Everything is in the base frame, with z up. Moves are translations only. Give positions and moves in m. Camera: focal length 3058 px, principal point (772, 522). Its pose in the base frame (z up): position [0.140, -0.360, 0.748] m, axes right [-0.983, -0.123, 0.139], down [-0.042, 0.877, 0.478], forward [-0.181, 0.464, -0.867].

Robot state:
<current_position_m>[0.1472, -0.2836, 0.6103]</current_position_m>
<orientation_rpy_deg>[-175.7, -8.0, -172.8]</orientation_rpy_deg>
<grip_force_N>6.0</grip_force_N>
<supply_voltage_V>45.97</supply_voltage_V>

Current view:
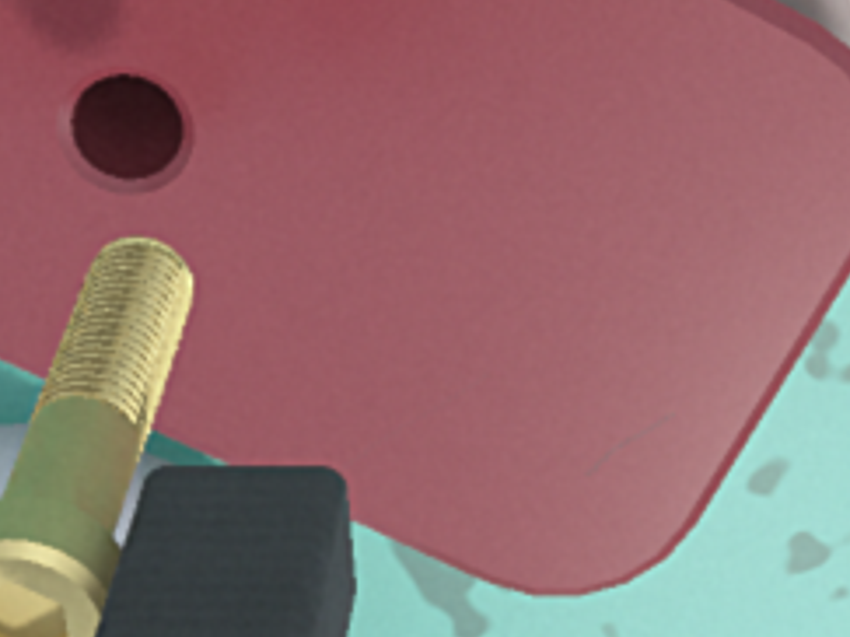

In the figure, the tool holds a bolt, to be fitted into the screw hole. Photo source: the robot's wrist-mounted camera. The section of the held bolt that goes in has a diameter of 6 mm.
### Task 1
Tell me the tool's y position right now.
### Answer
-0.2836

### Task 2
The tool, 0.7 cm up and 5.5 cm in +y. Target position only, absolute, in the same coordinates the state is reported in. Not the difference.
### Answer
[0.1472, -0.2286, 0.6173]

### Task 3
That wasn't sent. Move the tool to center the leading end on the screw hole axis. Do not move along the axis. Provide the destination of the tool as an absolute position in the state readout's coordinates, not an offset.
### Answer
[0.1500, -0.2863, 0.6100]

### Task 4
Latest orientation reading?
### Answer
[-175.7, -8.0, -172.8]
